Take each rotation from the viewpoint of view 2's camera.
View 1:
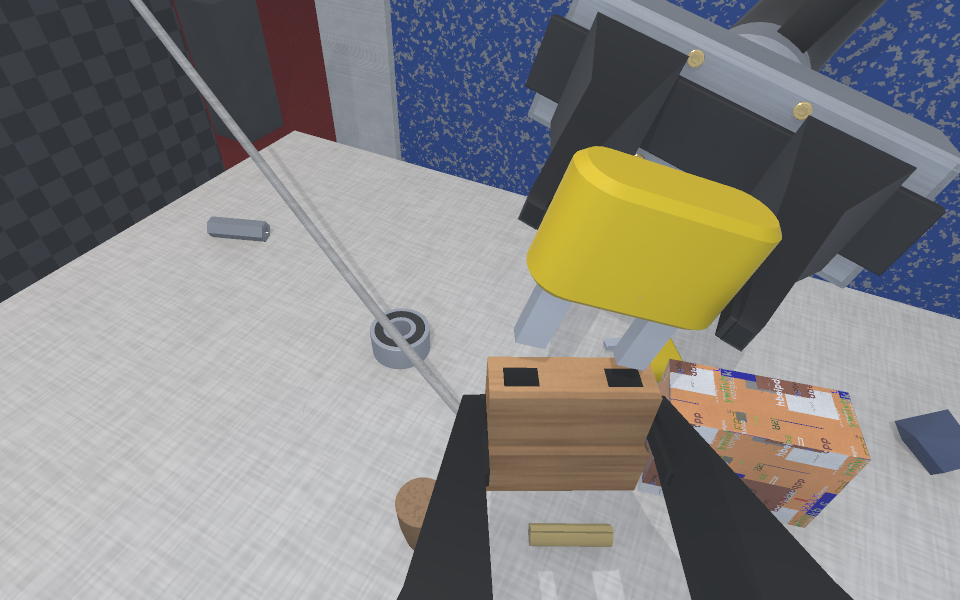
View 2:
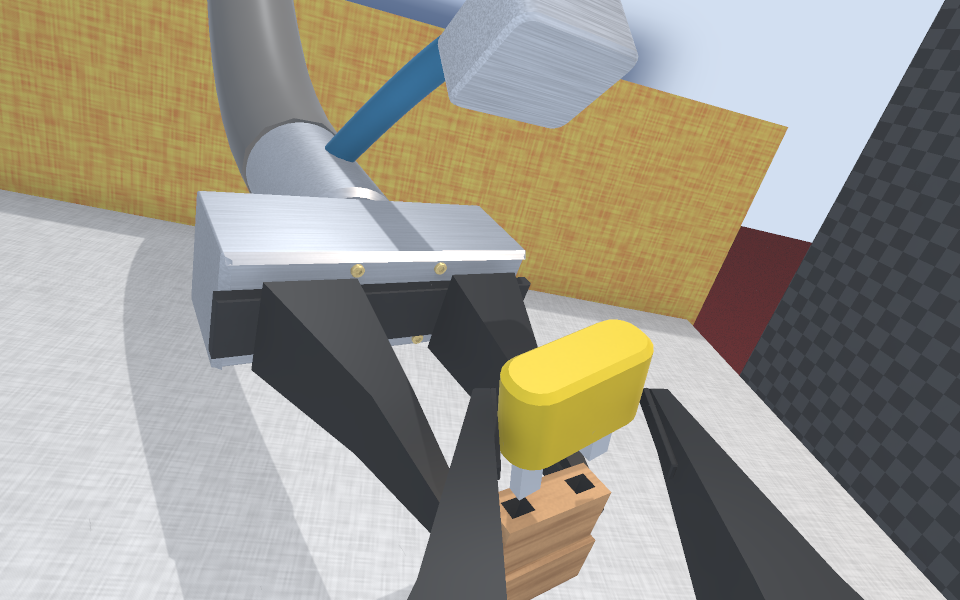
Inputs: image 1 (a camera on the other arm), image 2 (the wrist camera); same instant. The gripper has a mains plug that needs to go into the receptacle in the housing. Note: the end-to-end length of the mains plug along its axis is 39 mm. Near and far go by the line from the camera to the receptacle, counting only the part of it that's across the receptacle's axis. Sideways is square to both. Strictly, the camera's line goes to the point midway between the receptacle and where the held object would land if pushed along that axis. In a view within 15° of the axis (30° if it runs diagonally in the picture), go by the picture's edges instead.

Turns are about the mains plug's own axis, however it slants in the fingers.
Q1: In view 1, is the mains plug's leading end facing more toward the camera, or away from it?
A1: Away
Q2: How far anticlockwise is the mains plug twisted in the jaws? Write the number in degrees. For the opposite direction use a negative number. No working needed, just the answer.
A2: 30.6
